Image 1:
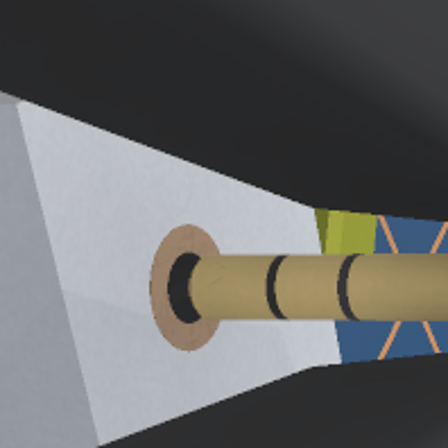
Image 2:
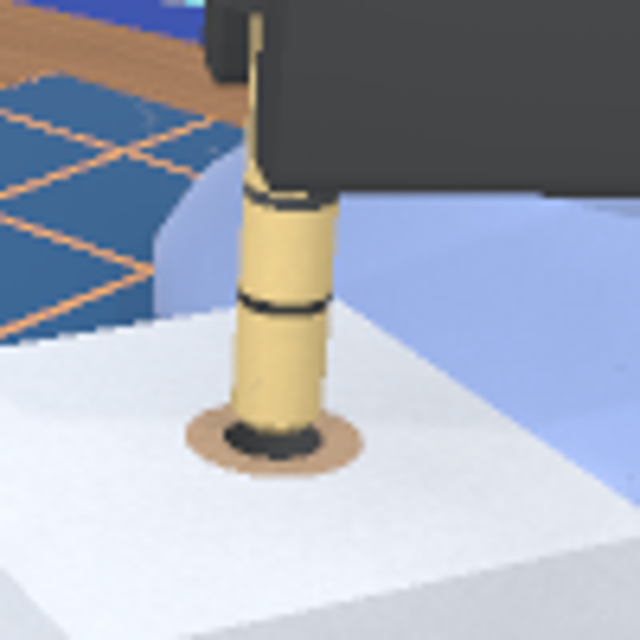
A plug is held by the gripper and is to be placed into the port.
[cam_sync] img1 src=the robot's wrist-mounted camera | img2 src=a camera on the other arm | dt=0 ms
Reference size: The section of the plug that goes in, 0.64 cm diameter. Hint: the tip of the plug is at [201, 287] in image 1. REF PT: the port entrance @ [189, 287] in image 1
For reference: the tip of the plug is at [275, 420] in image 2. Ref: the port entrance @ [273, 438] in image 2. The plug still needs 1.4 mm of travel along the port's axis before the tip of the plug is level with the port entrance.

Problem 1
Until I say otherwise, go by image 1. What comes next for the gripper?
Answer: It's lined up and straight, so slide it straight in.
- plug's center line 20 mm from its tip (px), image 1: [387, 287]
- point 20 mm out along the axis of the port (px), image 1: [374, 287]
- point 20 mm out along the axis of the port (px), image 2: [293, 164]
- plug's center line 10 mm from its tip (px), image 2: [285, 286]
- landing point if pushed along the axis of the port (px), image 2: [274, 438]
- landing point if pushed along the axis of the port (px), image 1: [189, 287]
